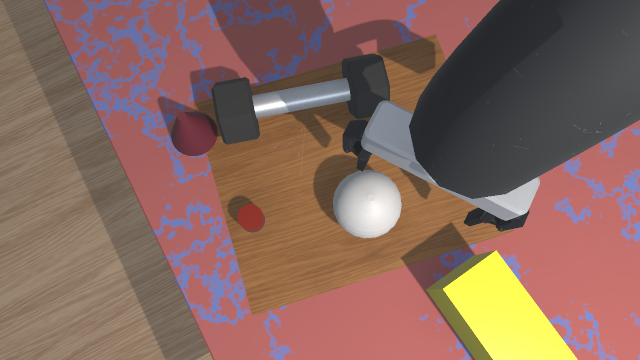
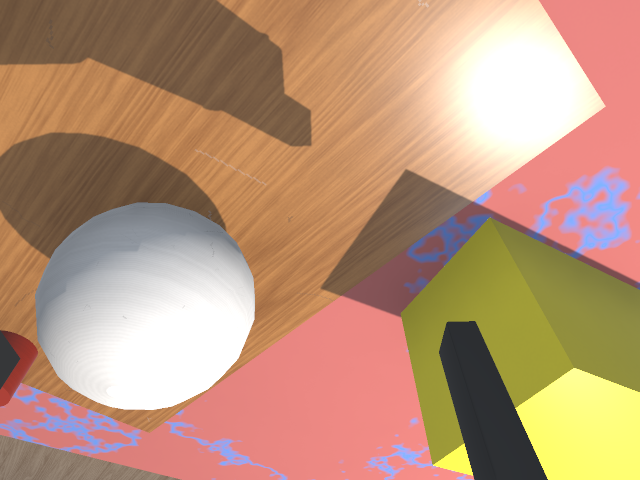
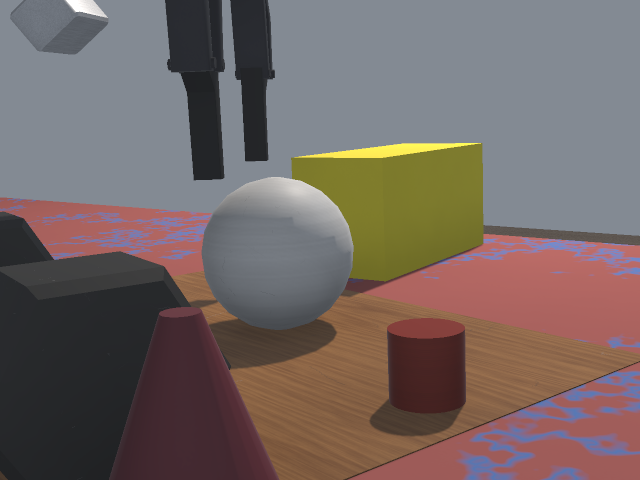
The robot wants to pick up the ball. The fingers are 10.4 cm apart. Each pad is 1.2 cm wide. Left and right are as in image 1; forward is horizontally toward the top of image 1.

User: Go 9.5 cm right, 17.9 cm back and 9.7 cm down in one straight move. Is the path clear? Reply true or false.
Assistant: false
